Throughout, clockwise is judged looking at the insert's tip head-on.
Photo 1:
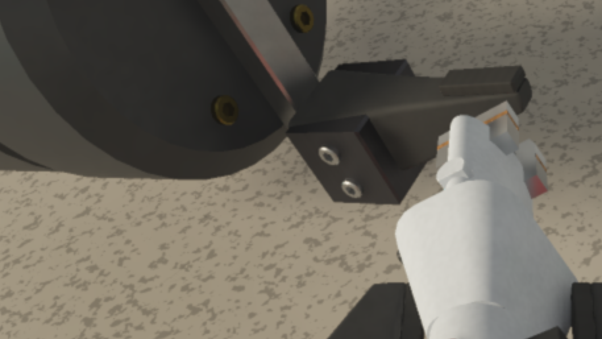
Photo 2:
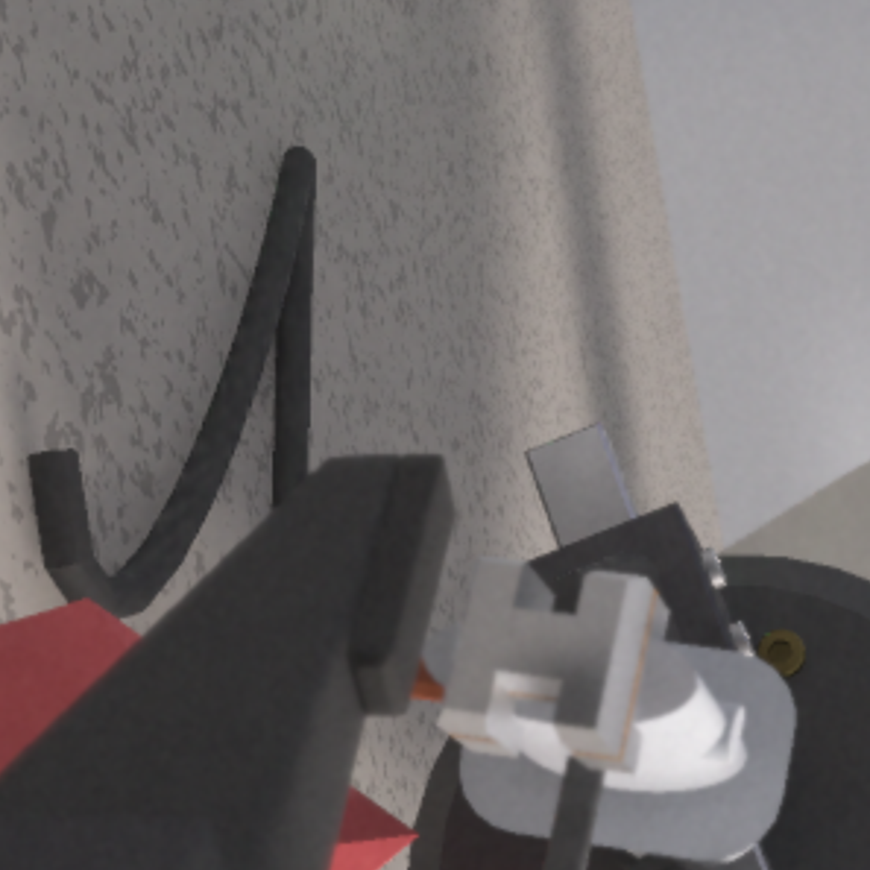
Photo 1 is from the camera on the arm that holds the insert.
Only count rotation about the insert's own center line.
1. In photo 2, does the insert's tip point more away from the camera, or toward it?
toward
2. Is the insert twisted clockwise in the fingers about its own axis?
yes
